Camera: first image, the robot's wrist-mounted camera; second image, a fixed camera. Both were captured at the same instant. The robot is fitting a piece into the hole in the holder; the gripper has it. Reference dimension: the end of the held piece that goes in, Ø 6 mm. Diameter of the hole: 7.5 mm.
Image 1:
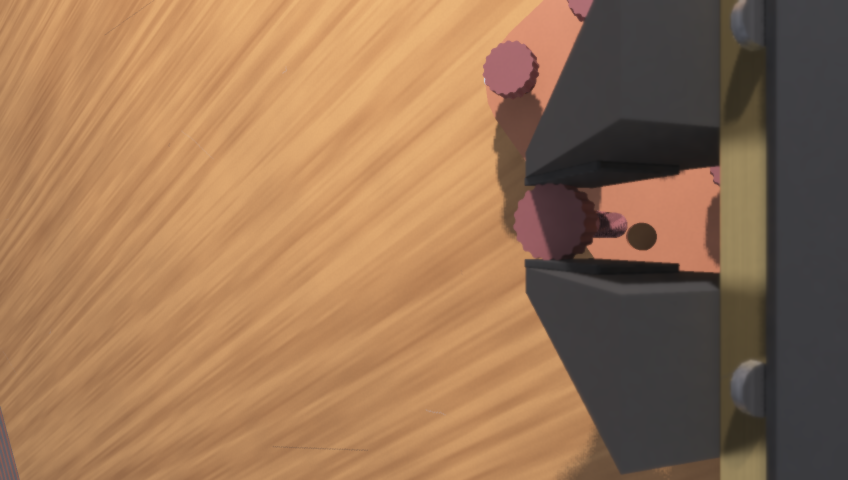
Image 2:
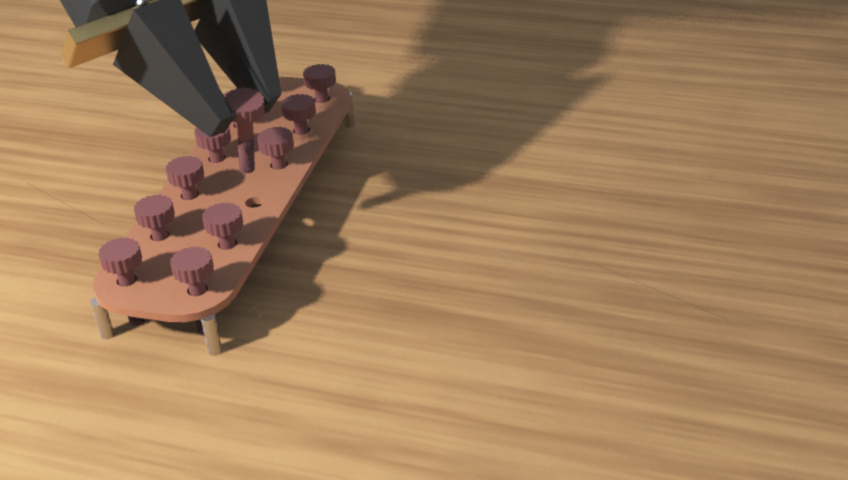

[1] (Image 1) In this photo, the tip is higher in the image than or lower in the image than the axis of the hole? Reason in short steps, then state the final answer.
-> Tip at [615, 225], hole at [641, 236]
Gap along the axis ≈ 18.6 mm
Pushed straight in, it lands at [626, 226]
Its miss has a component of 10.4 px toward the top of the picture
Scale that way ≈ 3.79 px/mm
Offset = 10.4 / 3.79 = 2.7 mm
=> Higher

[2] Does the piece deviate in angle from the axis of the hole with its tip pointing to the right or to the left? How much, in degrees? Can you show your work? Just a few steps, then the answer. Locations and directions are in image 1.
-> Tip at [615, 225]
30 mm back along its center line: [556, 222]
If it were straight, that would be at [587, 223]
The difference has a component of 32.4 px to the left
At about 5.52 px/mm, that's 32.4 / 5.52 = 5.9 mm
Its tail end leans asin(5.9 / 30) = 11° that way, so its tip points to the right
=> Right, 11 degrees

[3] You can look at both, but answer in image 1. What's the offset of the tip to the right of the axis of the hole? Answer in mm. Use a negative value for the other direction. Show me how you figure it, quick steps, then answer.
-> Tip at [615, 225], hole at [641, 236]
Gap along the axis ≈ 18.6 mm
Pushed straight in, it lands at [626, 226]
Its miss has a component of 14.6 px to the left
Scale that way ≈ 4.08 px/mm
Offset = 14.6 / 4.08 = 3.6 mm
=> -3.6

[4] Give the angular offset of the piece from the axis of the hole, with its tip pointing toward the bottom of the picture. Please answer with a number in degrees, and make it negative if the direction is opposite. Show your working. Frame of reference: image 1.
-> Tip at [615, 225]
30 mm back along its center line: [556, 222]
If it were straight, that would be at [587, 223]
The difference has a component of 1.4 px toward the top of the picture
At about 5.45 px/mm, that's 1.4 / 5.45 = 0.3 mm
Its tail end leans asin(0.3 / 30) = 1° that way, so its tip points toward the bottom of the picture
=> 1
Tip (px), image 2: [247, 168]
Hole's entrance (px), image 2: [254, 202]
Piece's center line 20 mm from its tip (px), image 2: [245, 128]
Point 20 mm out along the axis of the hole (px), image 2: [247, 159]
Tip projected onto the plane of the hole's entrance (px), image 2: [253, 208]

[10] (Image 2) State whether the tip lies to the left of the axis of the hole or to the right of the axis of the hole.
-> Left

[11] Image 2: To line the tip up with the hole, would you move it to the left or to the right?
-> Right
